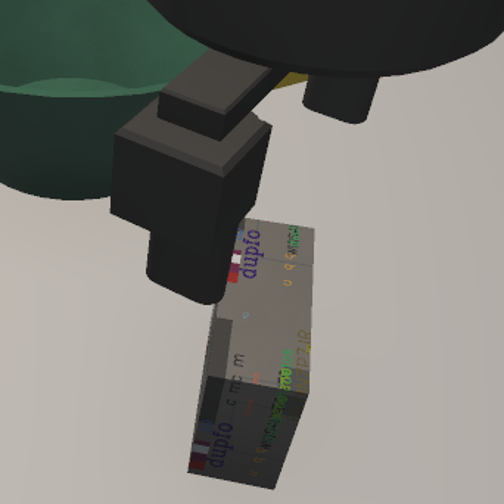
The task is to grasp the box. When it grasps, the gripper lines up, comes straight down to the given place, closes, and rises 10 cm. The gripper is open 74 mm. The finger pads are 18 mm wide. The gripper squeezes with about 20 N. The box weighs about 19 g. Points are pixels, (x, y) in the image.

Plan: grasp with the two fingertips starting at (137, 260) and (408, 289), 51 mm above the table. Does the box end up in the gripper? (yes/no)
no
